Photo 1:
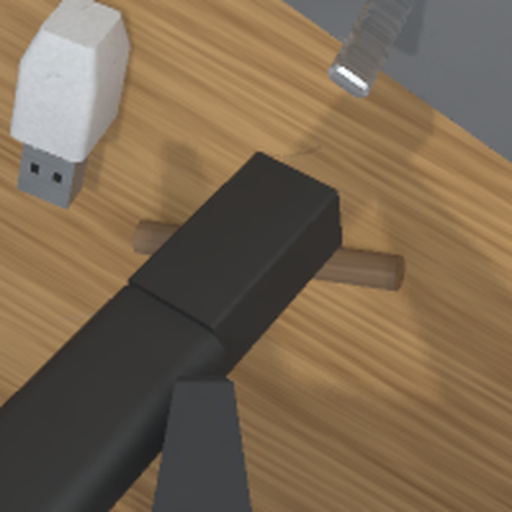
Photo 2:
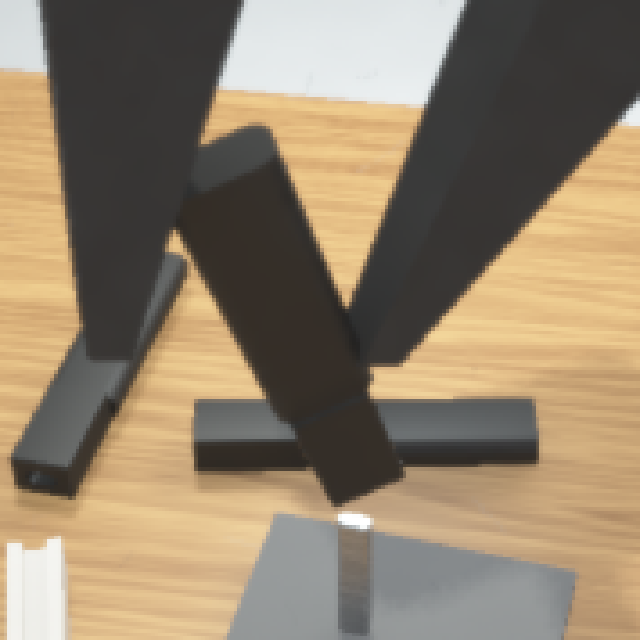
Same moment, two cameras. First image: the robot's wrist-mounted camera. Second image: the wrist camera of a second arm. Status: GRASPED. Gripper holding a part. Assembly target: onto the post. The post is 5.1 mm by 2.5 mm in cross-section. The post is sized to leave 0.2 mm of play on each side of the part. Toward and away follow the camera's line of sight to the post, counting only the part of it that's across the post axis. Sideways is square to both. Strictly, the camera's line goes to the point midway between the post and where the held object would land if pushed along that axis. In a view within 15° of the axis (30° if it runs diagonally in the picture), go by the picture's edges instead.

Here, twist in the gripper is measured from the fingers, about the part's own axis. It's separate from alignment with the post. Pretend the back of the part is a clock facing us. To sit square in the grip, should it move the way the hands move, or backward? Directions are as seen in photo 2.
It should move the way the hands move, 3°.
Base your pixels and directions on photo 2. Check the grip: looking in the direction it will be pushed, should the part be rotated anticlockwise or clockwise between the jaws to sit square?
It should be rotated clockwise between the jaws.
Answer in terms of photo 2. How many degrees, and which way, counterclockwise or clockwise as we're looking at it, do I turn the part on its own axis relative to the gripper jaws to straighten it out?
3 degrees clockwise
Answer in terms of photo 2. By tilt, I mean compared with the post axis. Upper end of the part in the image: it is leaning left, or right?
left
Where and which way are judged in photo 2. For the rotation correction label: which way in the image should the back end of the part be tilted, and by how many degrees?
Right, 15°
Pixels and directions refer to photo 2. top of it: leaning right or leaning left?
left
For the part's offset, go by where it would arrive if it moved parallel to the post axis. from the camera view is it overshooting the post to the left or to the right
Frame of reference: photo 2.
to the right
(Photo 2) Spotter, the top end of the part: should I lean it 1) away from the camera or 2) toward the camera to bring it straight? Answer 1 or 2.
1
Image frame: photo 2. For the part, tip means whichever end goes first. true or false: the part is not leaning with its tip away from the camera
false
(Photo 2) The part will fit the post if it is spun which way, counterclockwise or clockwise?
clockwise
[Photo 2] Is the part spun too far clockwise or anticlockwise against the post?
anticlockwise
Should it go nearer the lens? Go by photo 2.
No
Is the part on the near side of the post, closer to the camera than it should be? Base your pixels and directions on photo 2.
Yes
